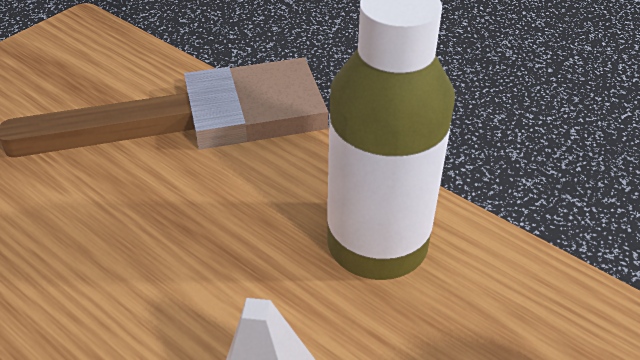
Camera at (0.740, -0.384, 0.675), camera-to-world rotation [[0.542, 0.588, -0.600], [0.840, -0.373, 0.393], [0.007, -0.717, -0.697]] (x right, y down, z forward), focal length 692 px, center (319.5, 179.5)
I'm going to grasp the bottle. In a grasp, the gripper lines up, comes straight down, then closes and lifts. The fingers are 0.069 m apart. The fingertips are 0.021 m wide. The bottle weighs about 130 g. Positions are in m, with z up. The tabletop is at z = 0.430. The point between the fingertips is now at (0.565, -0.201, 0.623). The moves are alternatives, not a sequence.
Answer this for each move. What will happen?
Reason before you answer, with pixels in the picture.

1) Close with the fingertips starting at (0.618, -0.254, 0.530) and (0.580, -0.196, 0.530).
Open fingertips: (450, 130) and (500, 27)
Their height above the table: 0.100 m
Way in: clear.
Between the pads: nothing. They close 0.003 m to the side of it.
Answer: The fingers miss it, and close on air.

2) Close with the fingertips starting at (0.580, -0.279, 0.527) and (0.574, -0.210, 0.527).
Open fingertips: (321, 103) and (459, 37)
Their height above the table: 0.097 m
Way in: clear.
The fingers overlap it by 0.026 m from their tips.
Width at the pads: 0.033 m
Once gripped, the pads press on it about 30° from head-on.
Weight: about 130 g
Center of mass: (386, 155), 0.000 m horizontally from the middle of where it's gripped
The pads can hold that.
Answer: It's held firmly, and lifts cleanly.
